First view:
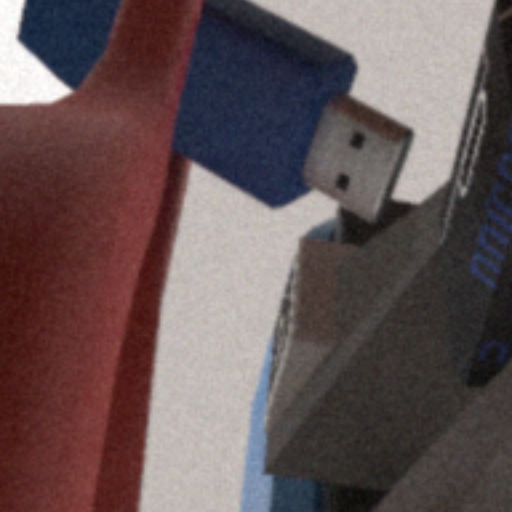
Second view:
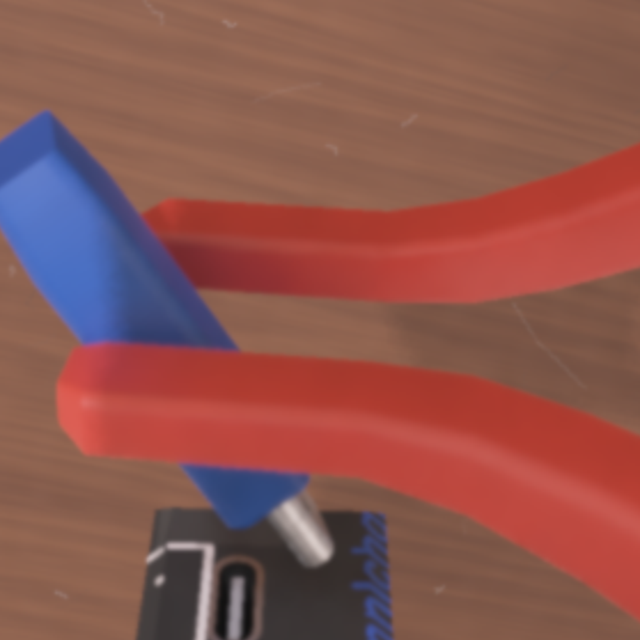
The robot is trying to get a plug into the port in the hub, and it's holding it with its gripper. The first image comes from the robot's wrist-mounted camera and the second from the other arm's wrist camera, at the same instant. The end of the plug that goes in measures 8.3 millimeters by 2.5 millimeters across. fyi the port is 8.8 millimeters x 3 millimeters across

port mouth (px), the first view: (473, 144)
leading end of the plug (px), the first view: (394, 177)
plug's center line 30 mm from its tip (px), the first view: (95, 11)
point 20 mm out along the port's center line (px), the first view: (221, 114)
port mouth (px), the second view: (235, 601)
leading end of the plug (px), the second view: (310, 534)
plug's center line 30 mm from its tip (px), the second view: (65, 215)
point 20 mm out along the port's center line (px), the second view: (231, 381)
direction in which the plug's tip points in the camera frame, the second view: [0.53, 0.75, 0.40]
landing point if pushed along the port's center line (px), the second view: (309, 600)
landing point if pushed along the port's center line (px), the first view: (478, 187)
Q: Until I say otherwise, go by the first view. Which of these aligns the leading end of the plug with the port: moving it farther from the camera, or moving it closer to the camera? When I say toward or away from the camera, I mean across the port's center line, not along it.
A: farther
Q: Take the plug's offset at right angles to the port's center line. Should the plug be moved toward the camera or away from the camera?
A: away from the camera
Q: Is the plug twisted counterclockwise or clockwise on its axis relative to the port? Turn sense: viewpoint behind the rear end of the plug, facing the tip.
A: counterclockwise
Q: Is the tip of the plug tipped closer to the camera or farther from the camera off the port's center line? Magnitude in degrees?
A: closer, 25 degrees
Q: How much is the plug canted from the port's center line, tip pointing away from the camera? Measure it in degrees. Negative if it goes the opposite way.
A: -25
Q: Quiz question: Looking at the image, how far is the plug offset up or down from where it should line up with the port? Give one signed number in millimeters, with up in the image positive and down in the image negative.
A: -3.2 mm
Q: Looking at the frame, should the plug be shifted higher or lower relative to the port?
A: Higher
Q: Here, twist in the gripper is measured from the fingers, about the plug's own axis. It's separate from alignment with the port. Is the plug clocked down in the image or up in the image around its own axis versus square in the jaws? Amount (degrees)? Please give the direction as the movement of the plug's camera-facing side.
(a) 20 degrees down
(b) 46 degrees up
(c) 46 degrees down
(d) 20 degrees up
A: d
